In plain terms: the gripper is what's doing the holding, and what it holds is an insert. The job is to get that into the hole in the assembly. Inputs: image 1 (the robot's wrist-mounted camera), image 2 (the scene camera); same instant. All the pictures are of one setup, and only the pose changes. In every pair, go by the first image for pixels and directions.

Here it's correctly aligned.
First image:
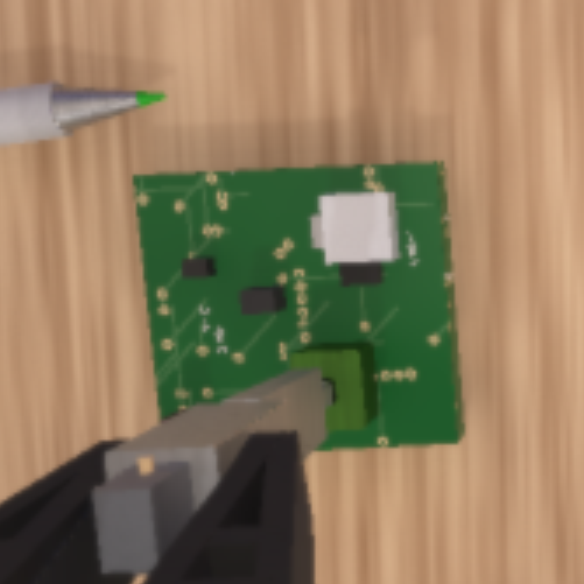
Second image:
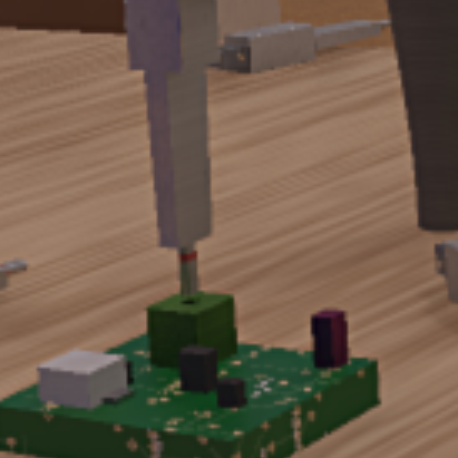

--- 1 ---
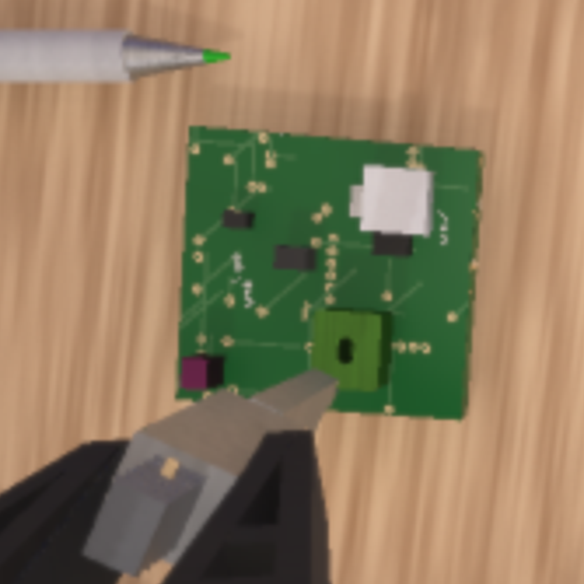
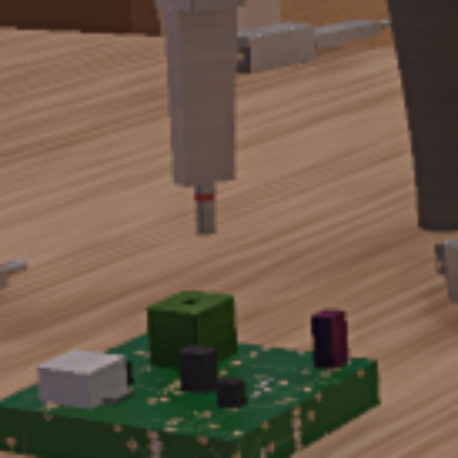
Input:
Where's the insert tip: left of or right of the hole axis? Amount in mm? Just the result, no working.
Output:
Left, 0.5 mm

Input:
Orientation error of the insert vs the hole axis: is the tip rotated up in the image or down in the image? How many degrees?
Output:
Up, 3.4°

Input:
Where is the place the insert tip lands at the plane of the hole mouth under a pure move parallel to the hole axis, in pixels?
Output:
(343,388)

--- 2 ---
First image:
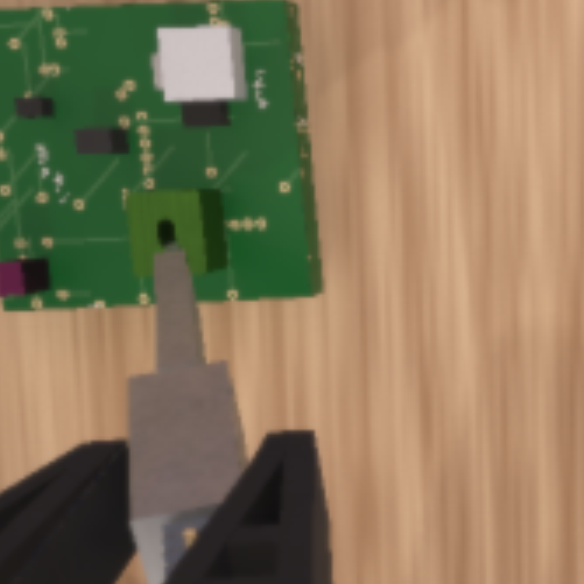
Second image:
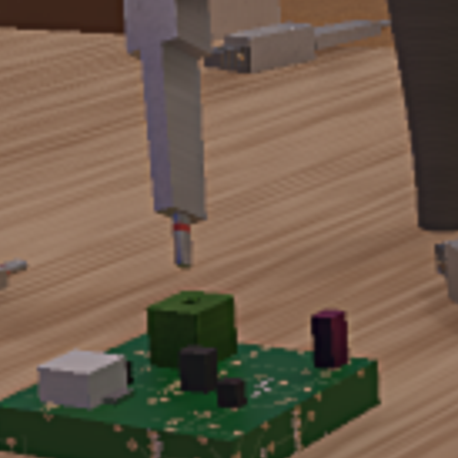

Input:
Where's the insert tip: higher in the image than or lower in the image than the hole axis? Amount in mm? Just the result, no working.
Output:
Lower, 3.1 mm

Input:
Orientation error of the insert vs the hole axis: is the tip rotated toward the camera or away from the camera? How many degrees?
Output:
Away, 15.8°

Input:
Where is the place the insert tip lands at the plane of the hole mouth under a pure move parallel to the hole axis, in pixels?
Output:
(187,251)

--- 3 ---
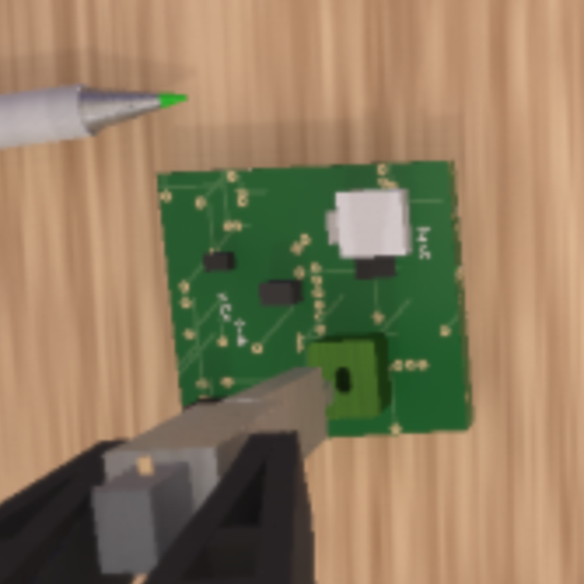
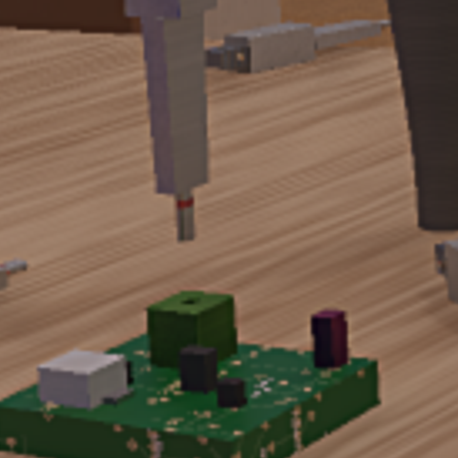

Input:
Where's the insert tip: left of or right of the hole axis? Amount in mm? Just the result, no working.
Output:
0.0 mm

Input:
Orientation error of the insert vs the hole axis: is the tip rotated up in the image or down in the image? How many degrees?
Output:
Up, 0.1°

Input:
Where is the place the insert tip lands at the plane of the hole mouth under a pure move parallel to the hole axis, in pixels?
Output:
(343,380)
